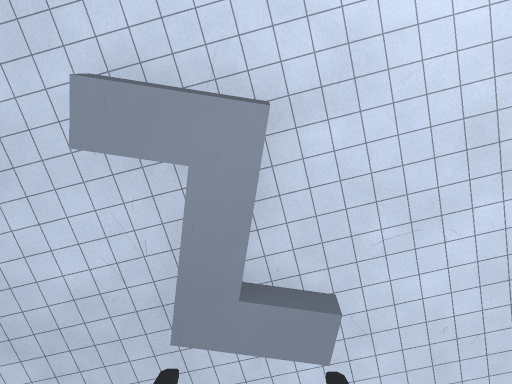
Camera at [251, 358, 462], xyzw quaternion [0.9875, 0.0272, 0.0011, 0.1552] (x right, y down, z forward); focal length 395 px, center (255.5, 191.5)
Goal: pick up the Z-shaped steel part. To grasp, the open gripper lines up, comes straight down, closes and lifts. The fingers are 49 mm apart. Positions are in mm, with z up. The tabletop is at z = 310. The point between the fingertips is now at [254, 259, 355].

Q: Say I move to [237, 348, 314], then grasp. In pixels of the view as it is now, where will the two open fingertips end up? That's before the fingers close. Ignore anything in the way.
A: [150, 88] and [285, 91]

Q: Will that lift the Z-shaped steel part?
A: No

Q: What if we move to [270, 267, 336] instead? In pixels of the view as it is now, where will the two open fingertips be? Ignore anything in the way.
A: [229, 319] and [360, 321]
